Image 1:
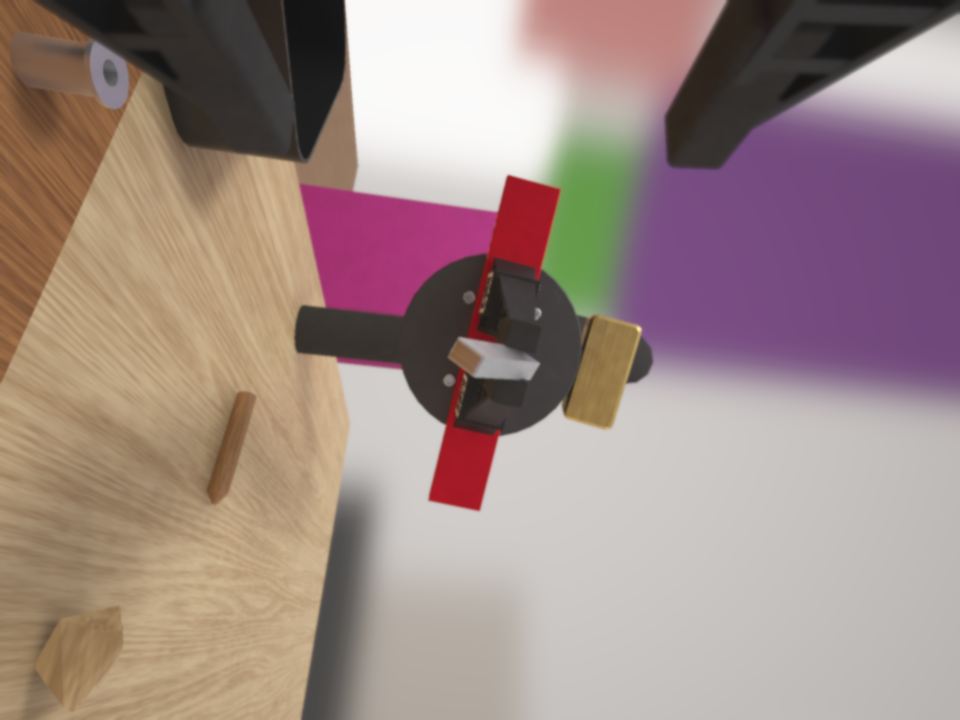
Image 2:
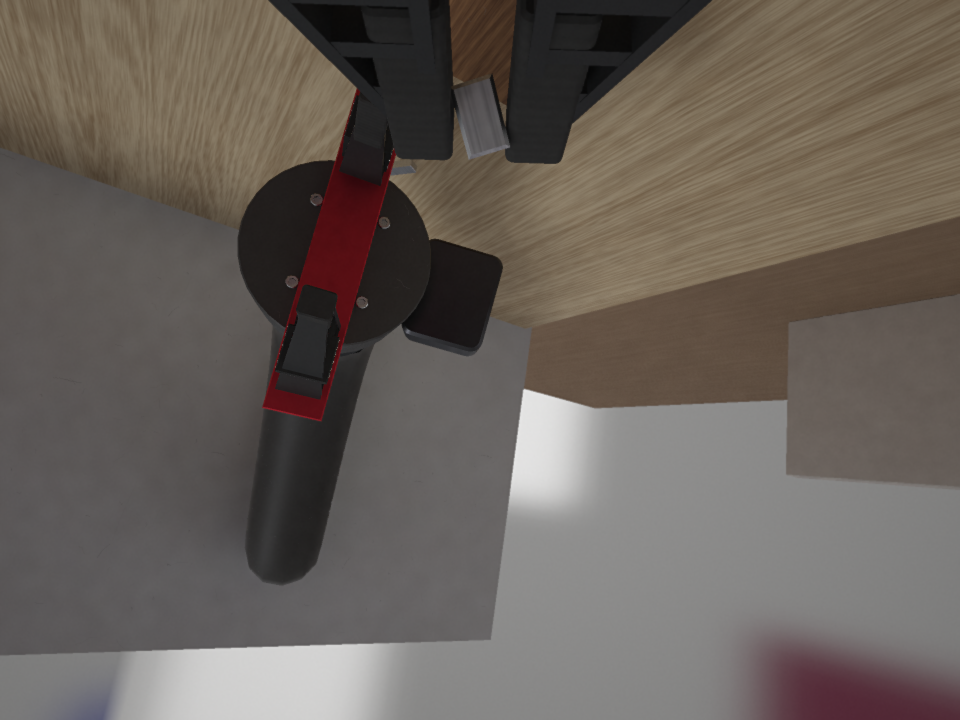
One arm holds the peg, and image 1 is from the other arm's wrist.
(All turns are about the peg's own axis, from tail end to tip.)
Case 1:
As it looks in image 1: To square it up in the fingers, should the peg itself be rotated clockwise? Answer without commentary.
no
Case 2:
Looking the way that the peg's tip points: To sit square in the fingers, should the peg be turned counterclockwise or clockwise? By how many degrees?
18° clockwise
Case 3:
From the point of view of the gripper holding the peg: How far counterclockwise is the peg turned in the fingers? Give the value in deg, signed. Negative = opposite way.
18
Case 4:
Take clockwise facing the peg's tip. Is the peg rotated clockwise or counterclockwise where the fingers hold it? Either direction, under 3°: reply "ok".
clockwise
